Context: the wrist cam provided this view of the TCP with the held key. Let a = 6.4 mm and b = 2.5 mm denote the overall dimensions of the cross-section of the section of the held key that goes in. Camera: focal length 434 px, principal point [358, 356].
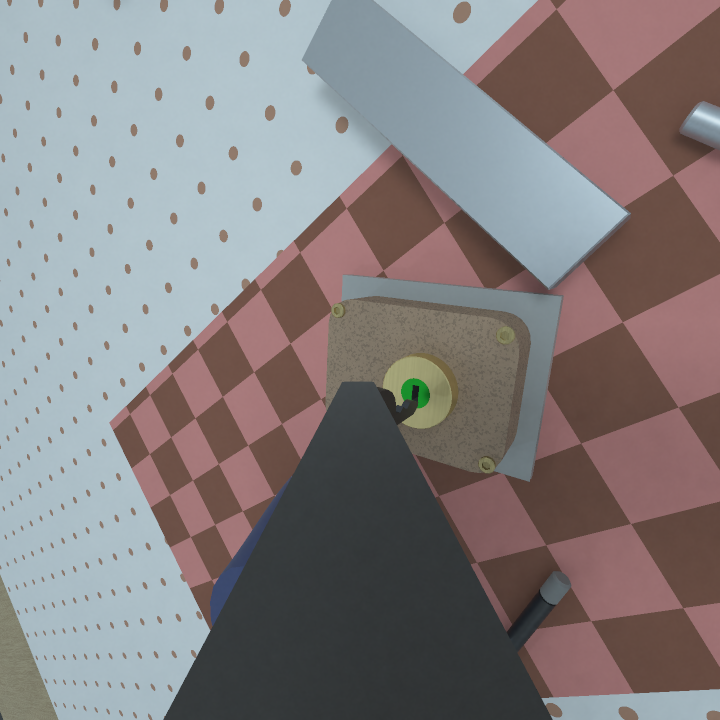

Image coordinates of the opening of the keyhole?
[415, 393]

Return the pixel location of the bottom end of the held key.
[415, 403]

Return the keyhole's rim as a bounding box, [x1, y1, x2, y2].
[411, 384, 419, 402]

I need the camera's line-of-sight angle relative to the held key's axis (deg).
29.2

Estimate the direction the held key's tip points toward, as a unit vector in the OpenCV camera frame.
[0.52, -0.17, 0.83]

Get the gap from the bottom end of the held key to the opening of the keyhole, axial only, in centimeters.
0.58

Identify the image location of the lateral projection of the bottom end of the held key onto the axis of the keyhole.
[409, 397]

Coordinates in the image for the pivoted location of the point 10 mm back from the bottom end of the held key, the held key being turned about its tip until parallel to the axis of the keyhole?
[403, 410]

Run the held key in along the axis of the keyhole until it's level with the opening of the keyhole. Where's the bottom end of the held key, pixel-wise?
[421, 399]

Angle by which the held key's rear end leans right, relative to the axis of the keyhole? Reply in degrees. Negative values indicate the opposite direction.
-0.5

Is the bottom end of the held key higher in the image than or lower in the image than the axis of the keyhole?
lower
